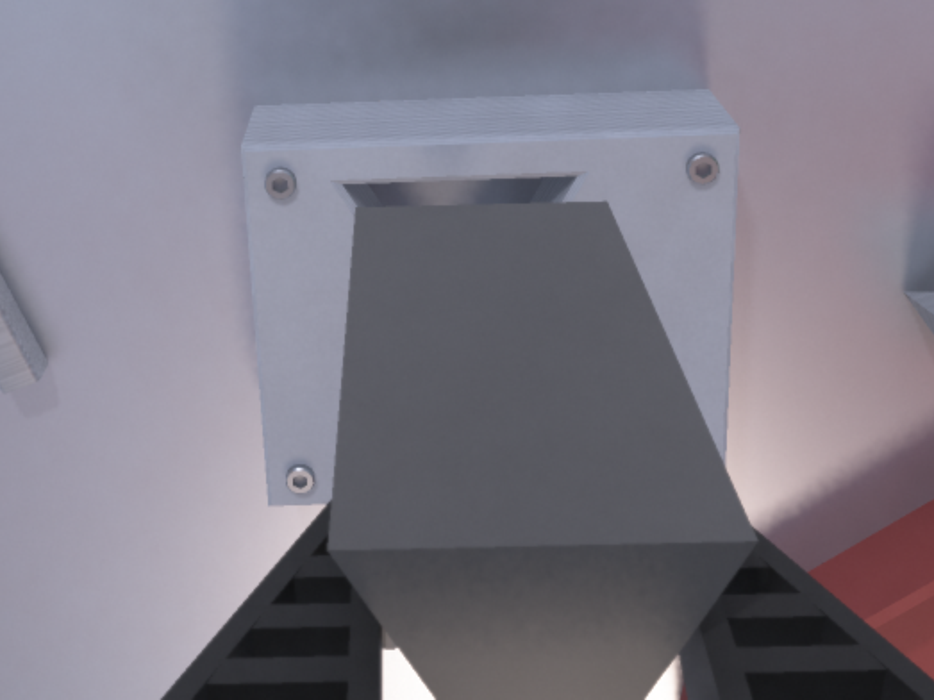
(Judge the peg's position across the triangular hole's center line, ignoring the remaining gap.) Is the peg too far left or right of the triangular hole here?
right
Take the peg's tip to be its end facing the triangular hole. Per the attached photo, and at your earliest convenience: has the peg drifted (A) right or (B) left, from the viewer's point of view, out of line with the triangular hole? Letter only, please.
A
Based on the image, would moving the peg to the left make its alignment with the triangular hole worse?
No
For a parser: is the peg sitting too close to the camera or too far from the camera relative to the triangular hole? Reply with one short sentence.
It is too close to the camera.
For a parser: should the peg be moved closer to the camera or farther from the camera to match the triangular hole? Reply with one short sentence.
It should be moved farther from the camera.
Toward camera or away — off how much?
6 mm toward the camera.
